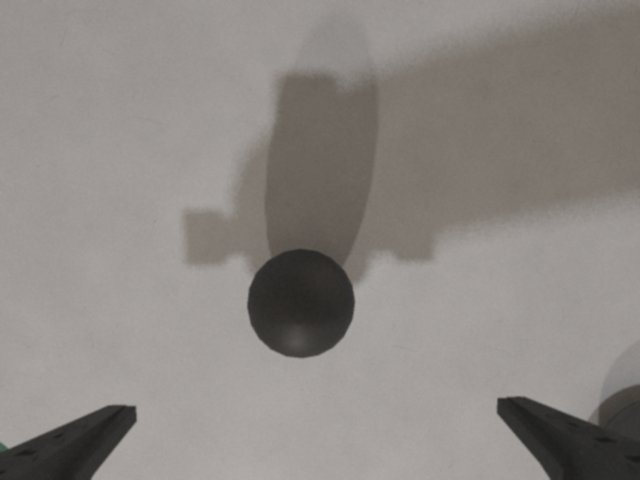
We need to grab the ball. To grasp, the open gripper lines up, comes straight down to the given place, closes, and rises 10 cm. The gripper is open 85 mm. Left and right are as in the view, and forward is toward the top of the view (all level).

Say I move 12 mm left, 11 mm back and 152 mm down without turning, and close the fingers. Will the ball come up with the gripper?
Yes.

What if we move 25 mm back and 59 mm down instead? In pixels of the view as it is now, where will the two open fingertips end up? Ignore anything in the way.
(210, 388) and (422, 384)

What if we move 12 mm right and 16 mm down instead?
(208, 379) and (510, 373)

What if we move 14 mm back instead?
(140, 467) and (493, 459)

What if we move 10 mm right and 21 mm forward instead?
(174, 324) and (540, 317)

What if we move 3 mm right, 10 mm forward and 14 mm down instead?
(170, 346) and (482, 340)
